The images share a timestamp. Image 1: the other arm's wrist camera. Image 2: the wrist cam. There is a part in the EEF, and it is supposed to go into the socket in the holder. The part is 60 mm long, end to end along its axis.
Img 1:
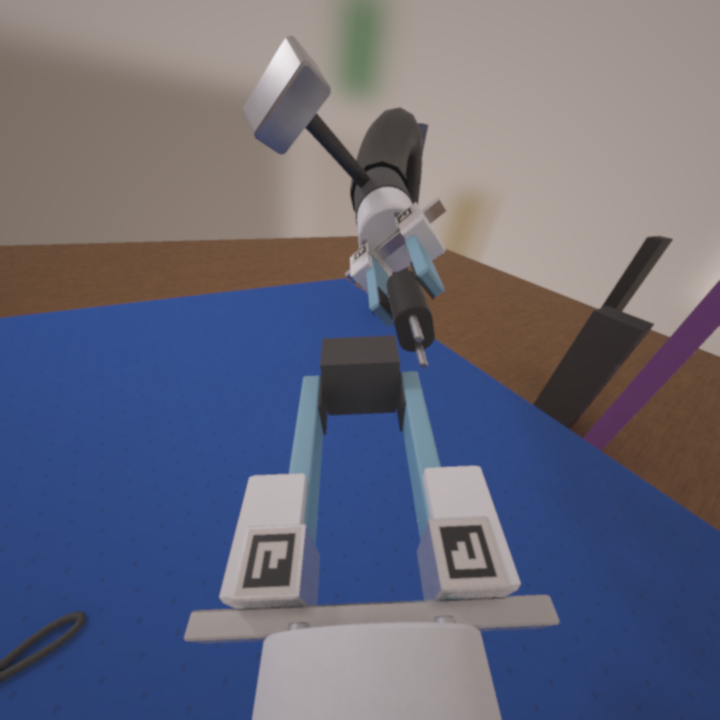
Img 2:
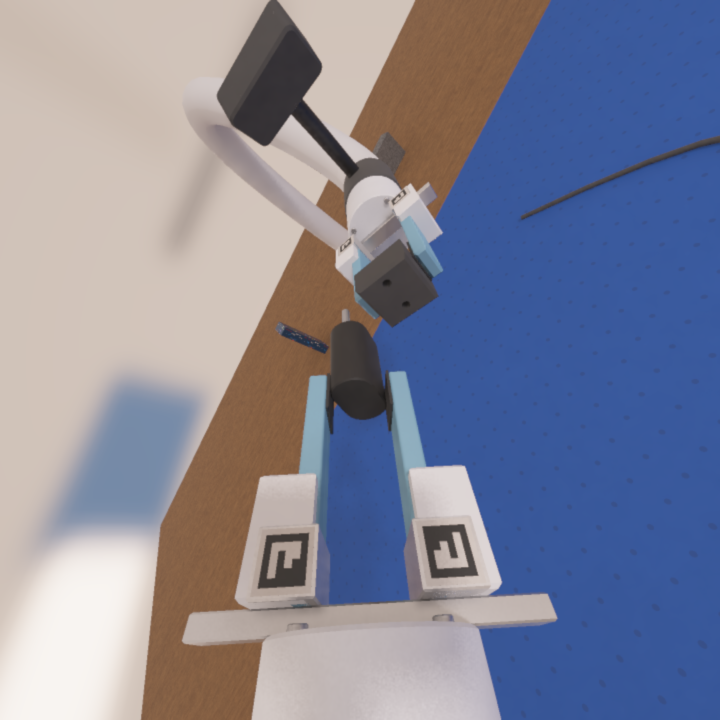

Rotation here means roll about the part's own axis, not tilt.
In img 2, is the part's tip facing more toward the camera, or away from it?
Away
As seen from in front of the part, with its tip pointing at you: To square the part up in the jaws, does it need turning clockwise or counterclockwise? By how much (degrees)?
25 degrees counterclockwise
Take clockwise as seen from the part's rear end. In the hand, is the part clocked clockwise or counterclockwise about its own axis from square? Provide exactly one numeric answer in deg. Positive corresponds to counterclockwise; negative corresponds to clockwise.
25
